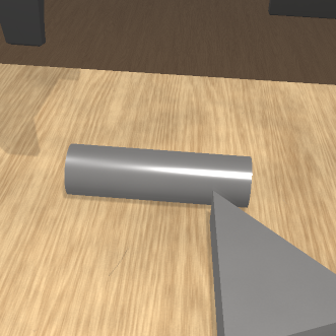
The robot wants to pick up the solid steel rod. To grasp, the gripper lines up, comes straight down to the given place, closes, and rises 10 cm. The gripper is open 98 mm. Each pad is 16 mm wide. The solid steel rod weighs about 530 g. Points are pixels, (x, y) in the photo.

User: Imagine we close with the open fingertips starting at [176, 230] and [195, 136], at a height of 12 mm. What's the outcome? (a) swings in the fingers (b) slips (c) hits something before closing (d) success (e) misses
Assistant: d
